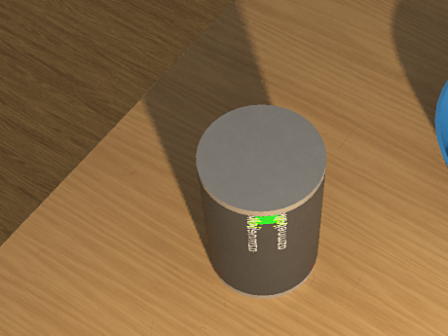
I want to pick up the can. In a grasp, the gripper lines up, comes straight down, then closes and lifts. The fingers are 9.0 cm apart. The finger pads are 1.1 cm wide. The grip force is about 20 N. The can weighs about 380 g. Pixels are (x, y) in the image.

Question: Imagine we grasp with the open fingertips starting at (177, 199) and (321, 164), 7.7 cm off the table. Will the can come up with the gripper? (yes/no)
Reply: yes
